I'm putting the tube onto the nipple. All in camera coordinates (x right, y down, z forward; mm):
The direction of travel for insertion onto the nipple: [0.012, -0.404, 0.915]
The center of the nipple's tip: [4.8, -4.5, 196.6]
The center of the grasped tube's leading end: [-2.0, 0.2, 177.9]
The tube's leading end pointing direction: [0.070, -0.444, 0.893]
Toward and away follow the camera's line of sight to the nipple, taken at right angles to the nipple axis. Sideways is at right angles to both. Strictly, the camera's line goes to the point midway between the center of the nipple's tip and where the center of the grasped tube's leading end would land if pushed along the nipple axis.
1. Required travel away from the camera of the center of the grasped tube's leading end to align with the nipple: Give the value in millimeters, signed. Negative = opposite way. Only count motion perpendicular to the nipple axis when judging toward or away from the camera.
3.2
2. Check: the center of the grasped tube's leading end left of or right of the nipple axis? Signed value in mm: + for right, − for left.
-6.6
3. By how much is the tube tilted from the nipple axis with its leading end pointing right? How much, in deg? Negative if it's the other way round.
3
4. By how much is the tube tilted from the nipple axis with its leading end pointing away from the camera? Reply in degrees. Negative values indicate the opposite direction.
-3
